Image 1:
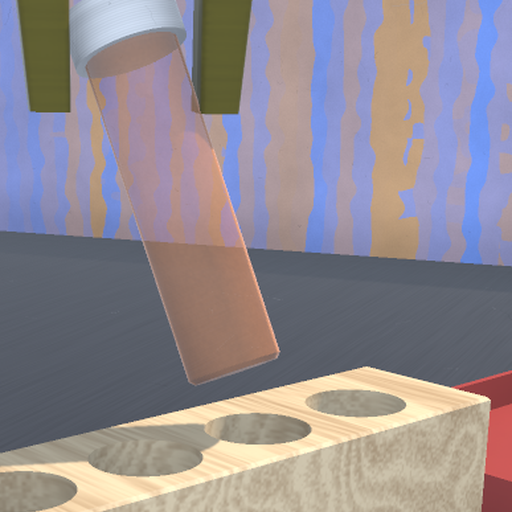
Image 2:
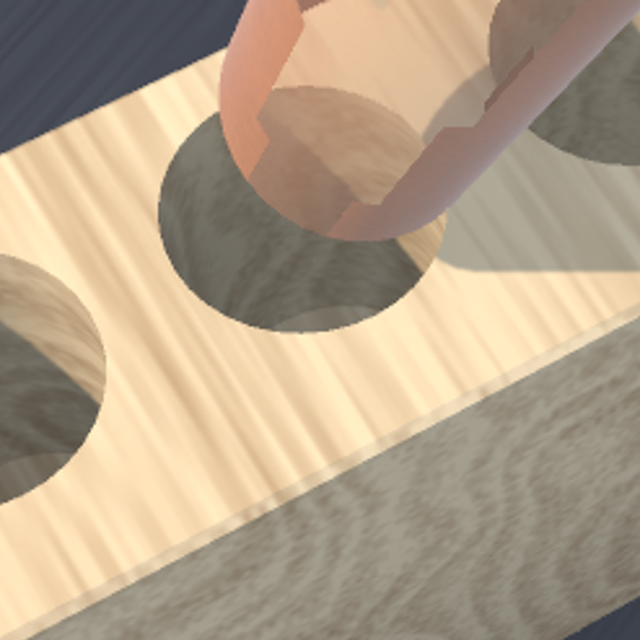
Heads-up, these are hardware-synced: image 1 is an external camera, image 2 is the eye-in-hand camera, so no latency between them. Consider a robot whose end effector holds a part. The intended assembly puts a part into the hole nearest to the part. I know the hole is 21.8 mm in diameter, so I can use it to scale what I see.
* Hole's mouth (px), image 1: (257, 428)
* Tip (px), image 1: (235, 372)
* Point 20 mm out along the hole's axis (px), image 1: (259, 331)
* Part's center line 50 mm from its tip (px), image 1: (156, 129)
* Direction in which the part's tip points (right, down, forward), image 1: [0.31, 0.95, 0.05]
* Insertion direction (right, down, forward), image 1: [0.00, 0.94, 0.34]
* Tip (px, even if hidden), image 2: (351, 111)
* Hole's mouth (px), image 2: (303, 207)
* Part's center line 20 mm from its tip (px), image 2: (407, 28)
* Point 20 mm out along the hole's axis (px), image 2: (271, 43)
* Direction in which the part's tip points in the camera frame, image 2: [-0.32, 0.01, 0.95]
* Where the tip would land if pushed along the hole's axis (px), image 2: (366, 204)
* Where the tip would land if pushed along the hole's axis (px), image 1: (235, 429)

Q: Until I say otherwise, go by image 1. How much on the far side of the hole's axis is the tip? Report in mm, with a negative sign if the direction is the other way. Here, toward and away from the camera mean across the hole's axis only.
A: -1.2

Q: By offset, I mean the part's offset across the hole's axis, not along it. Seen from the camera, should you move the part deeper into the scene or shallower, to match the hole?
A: Deeper

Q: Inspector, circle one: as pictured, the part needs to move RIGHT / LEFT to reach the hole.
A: Right

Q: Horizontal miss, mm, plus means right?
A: -4.6 mm

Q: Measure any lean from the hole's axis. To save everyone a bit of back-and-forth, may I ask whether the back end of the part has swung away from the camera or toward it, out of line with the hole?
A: Away

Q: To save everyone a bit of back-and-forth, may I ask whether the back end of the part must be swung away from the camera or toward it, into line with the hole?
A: Toward

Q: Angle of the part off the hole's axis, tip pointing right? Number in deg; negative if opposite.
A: 19

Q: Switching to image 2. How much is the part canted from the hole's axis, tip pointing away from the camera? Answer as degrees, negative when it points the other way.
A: 22
